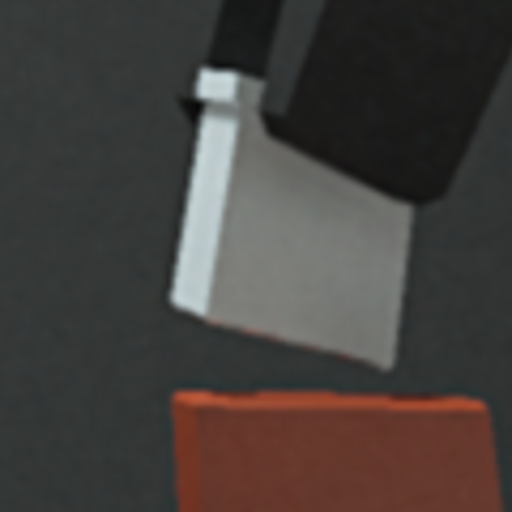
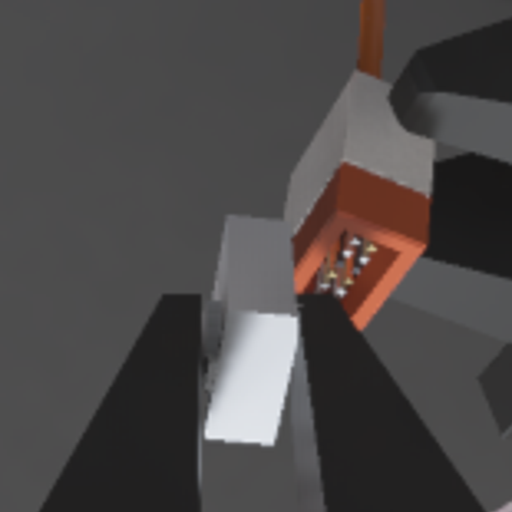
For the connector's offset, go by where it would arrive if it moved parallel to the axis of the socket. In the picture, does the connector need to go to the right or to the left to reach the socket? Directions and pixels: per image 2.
It needs to go to the right.
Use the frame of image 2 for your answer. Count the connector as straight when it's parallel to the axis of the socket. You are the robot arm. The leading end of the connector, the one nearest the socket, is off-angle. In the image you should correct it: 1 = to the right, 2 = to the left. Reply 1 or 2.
1
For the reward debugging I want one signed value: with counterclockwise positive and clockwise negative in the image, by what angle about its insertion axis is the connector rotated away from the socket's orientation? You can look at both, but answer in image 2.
14°
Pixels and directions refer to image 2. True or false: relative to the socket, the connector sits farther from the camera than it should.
False
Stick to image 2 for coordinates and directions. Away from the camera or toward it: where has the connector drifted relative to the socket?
Toward it
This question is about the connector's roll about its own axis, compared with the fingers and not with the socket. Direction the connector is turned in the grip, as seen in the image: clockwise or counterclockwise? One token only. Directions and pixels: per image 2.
clockwise
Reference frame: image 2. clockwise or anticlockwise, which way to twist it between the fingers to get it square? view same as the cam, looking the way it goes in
anticlockwise
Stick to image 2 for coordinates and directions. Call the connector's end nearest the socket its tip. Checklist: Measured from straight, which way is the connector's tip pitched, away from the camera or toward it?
The tip is pitched 12° away from the camera.
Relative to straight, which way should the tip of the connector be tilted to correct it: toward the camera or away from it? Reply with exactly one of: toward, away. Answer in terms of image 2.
toward
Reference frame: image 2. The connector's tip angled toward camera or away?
away
